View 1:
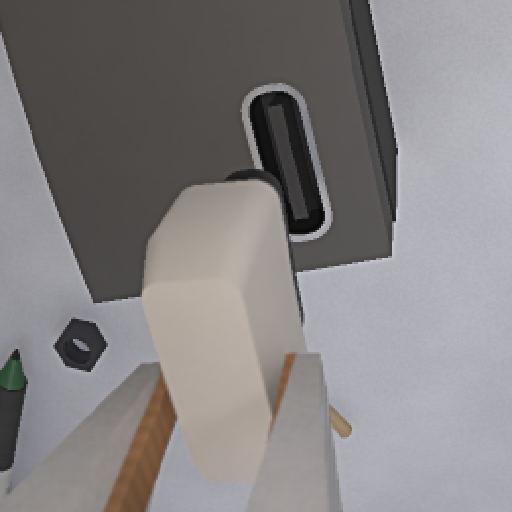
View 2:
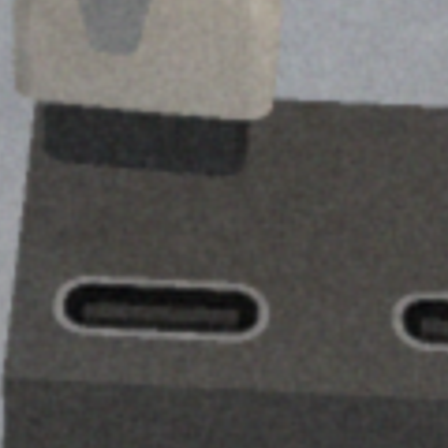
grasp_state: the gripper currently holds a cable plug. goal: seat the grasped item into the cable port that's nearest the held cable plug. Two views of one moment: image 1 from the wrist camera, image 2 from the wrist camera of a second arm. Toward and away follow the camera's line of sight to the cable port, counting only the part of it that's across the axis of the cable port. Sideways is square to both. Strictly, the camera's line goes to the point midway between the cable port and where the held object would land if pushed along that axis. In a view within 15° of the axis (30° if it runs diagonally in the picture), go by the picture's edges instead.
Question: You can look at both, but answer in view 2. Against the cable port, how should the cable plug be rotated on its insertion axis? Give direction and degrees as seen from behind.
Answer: Anticlockwise 5°
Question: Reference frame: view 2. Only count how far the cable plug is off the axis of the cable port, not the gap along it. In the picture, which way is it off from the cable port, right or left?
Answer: left
